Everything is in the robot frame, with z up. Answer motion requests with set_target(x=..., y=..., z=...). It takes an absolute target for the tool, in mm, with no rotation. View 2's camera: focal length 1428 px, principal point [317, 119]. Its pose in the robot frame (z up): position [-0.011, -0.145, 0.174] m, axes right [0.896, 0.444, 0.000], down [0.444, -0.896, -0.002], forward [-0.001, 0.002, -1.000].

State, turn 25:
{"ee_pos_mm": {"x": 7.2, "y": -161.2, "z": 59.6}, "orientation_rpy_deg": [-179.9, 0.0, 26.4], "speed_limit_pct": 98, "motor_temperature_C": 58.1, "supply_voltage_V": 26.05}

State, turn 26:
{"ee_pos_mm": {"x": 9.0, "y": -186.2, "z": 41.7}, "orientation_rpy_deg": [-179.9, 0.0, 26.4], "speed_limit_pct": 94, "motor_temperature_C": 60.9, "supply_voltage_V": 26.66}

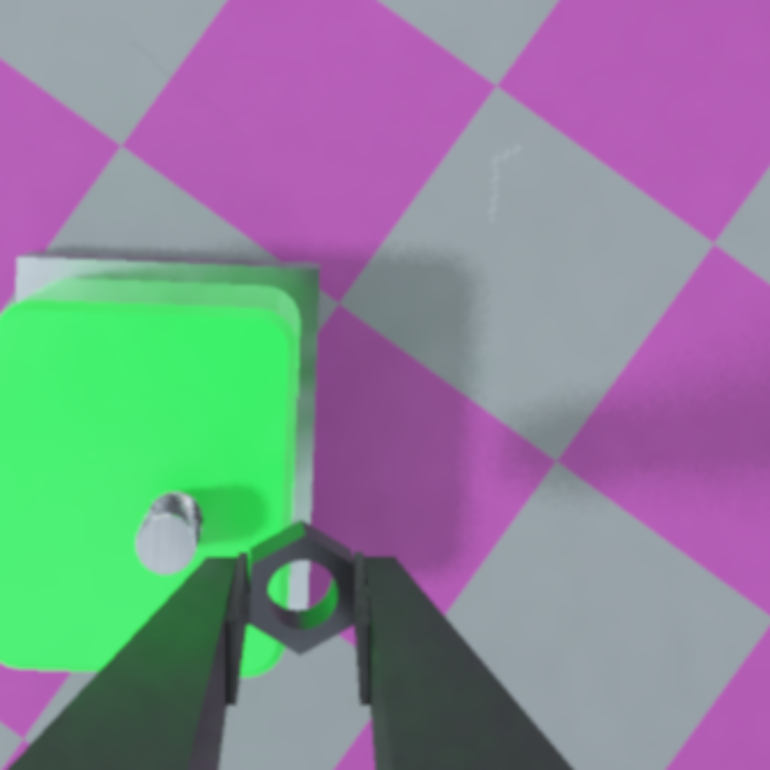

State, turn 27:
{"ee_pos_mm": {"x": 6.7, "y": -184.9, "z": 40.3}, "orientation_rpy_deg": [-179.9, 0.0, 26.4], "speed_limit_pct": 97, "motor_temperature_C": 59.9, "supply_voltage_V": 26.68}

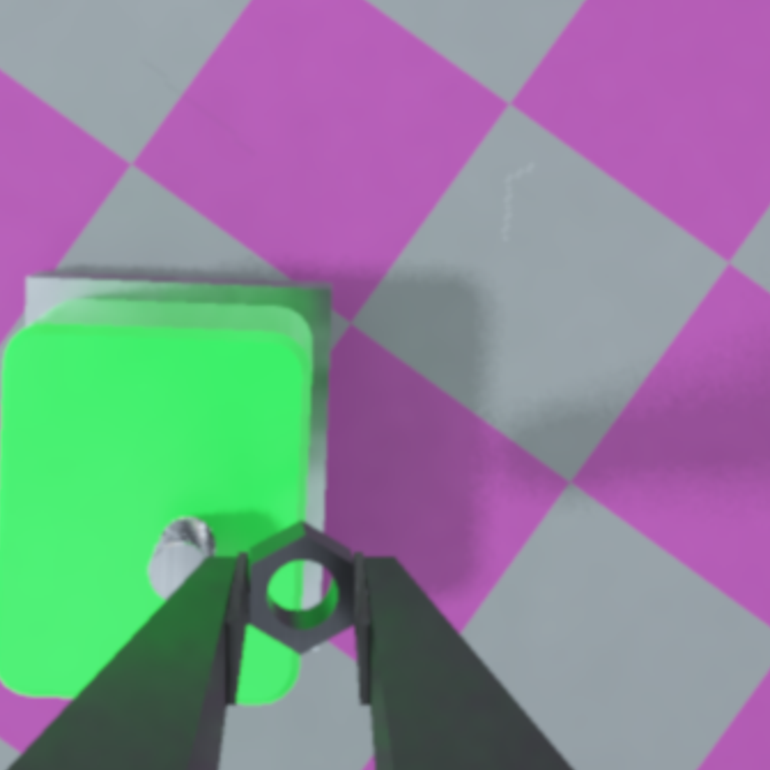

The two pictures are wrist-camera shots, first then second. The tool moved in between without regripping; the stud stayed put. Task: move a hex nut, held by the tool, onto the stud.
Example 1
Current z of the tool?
40.3
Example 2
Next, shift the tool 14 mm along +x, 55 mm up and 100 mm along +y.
set_target(x=20.7, y=-84.9, z=95.3)
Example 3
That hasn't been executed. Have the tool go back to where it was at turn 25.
set_target(x=7.2, y=-161.2, z=59.6)
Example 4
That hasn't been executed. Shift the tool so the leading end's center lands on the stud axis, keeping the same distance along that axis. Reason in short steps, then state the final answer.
Now at {"x": 6.7, "y": -184.9, "z": 40.3}
Move by {"x": -10.3, "y": -5.0, "z": 0.0}
x: 6.7 - 10.3 = -3.6
y: -184.9 - 5.0 = -189.9
z: 40.3 + 0.0 = 40.3
So: set_target(x=-3.6, y=-189.9, z=40.3)
